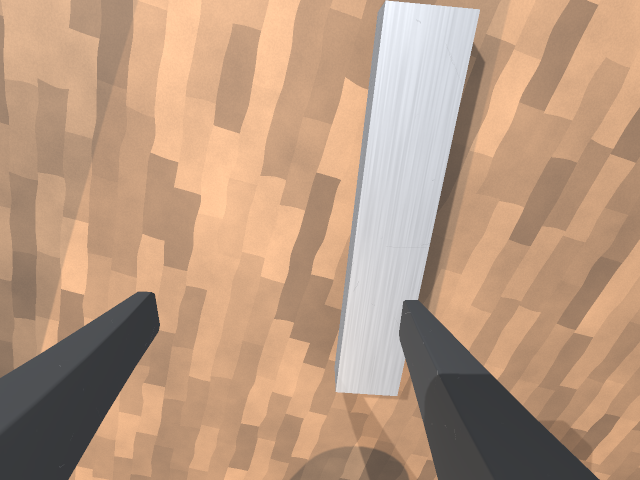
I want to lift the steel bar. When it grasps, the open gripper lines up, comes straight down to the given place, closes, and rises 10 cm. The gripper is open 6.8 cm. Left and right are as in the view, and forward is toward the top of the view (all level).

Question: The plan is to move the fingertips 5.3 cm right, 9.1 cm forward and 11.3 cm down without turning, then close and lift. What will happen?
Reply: It swings in the fingers, since they grip too far from its center of mass.

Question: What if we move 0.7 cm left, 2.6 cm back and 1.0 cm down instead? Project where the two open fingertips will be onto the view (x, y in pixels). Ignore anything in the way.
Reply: (164, 357) and (368, 364)

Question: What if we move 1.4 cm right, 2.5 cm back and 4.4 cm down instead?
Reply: (245, 300) and (407, 305)

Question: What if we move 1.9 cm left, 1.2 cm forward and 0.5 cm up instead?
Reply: (65, 280) and (333, 289)
